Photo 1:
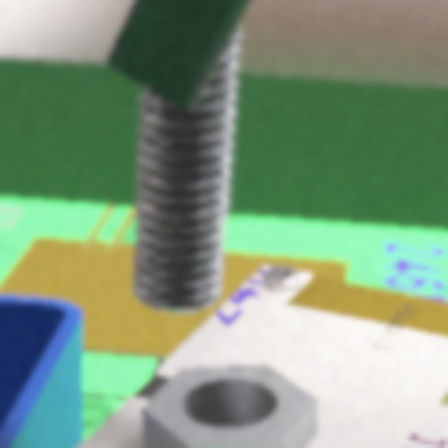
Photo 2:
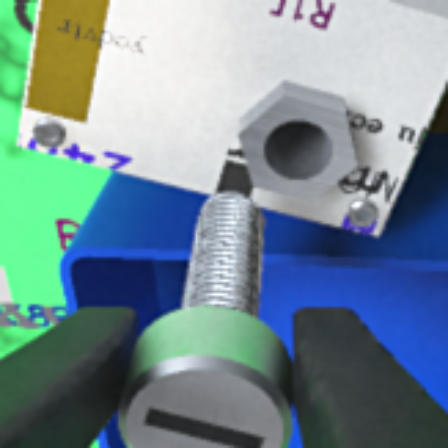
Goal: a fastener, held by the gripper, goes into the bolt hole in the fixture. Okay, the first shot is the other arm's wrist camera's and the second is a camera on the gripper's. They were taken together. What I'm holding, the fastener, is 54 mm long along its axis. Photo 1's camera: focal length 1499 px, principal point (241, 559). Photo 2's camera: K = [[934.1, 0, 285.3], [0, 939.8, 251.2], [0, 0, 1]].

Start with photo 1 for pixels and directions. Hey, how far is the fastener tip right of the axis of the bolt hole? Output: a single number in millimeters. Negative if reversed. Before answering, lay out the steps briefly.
Tip at (176, 293), bolt hole at (229, 402)
Gap along the axis ≈ 9.0 mm
Pushed straight in, it lands at (179, 354)
Its miss has a component of 49.1 px left
Scale that way ≈ 7.56 px/mm
Offset = 49.1 / 7.56 = 6.5 mm
Answer: -6.5
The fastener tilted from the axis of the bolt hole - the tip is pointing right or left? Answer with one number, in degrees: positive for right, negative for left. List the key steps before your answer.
Tip at (176, 293)
20 mm back along its center line: (185, 146)
If it were straight, that would be at (170, 146)
The difference has a component of 15.1 px right
At about 8.05 px/mm, that's 15.1 / 8.05 = 1.9 mm
Its rear end leans asin(1.9 / 20) = 5° that way, so its tip points left
Answer: -5
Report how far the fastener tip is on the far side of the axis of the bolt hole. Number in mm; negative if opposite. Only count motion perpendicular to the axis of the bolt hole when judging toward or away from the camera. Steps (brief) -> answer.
Photo 1: tip at (176, 293), bolt hole at (229, 402)
Photo 2: tip at (232, 219), bolt hole at (298, 150)
Let g be the gap along the axis, d the offset away from photo 1's camera, and s the offset to the right in photo 1
s ≈ -6.5 mm
In photo 1 it looks 14.4 mm out along the axis: 0.86 g + 0.51 d + 0.01 s = 14.4
In photo 2 it looks -12.0 mm across the axis (right is positive): -0.99 d - 0.17 s = -12.0
Solving: g = 9.0 mm, d = 13.2 mm
Answer: 13.2
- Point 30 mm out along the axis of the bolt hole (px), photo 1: (225, 178)
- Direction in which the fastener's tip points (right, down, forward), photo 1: [-0.08, 0.80, 0.59]
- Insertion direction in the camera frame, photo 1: [0.01, 0.80, 0.59]
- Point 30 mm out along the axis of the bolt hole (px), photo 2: (299, 252)
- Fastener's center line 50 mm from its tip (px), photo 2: (207, 409)
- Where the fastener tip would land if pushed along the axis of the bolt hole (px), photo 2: (234, 191)
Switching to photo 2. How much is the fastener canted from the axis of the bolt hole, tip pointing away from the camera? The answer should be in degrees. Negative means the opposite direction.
5
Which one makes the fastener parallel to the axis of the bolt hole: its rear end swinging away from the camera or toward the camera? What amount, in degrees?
Away, 5°
